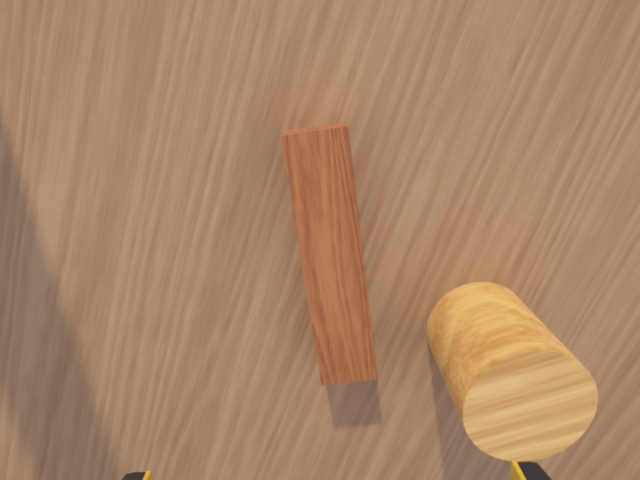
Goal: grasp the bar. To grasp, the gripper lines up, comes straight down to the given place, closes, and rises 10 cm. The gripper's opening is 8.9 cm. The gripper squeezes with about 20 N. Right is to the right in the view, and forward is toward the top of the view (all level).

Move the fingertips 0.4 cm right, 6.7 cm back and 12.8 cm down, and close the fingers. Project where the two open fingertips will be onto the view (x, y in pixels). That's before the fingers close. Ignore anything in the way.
[253, 383] and [410, 378]

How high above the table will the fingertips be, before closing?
0.7 cm

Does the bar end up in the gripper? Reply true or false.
false
